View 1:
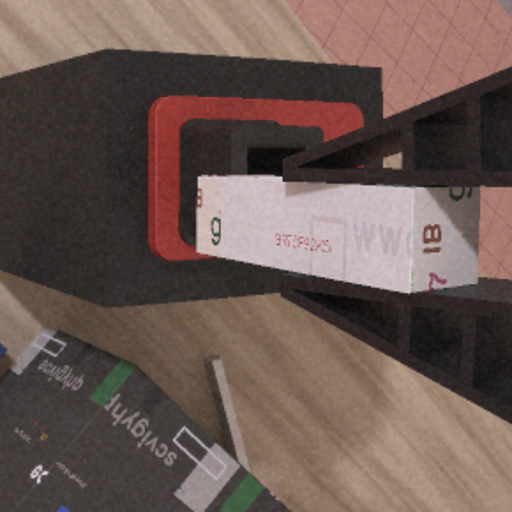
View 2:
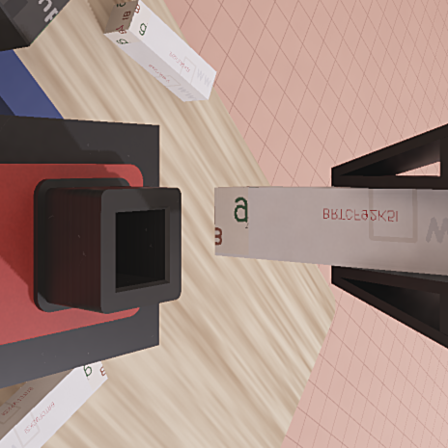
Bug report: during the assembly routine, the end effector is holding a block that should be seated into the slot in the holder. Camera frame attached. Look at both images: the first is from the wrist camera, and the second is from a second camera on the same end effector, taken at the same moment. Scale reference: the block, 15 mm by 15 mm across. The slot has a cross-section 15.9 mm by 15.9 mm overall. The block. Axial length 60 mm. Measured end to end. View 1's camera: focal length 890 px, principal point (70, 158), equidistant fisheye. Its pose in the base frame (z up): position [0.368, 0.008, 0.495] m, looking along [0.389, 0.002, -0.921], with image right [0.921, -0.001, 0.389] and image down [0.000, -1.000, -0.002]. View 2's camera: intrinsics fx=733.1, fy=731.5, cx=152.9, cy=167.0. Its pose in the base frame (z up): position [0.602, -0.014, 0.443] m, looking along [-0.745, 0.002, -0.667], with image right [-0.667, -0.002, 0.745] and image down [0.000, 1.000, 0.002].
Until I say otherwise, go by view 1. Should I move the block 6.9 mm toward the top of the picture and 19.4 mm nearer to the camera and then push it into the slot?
No. That move goes the wrong way. Shift the block 6.9 mm toward the top of the picture and 19.4 mm further from the camera. Then guide it straight in.
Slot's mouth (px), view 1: (279, 183)
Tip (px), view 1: (228, 213)
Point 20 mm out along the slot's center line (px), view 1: (337, 185)
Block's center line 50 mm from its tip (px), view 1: (401, 233)
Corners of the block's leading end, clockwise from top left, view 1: (196, 176), (259, 175), (258, 248), (196, 252)
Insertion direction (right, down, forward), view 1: [-0.39, 0.00, 0.92]
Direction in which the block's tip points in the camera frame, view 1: [-0.39, -0.01, 0.92]
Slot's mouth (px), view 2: (143, 247)
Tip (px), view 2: (233, 219)
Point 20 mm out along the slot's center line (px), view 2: (218, 255)
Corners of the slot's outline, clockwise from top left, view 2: (117, 212), (167, 209), (167, 280), (117, 288)
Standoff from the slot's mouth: 9.7 mm
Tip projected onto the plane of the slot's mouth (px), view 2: (200, 217)
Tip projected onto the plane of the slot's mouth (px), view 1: (203, 210)

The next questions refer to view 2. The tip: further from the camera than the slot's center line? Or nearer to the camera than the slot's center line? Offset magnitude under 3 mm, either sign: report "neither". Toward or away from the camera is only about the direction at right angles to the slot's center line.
Further

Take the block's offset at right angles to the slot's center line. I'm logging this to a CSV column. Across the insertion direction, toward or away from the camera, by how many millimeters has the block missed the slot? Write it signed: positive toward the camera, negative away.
-19.1
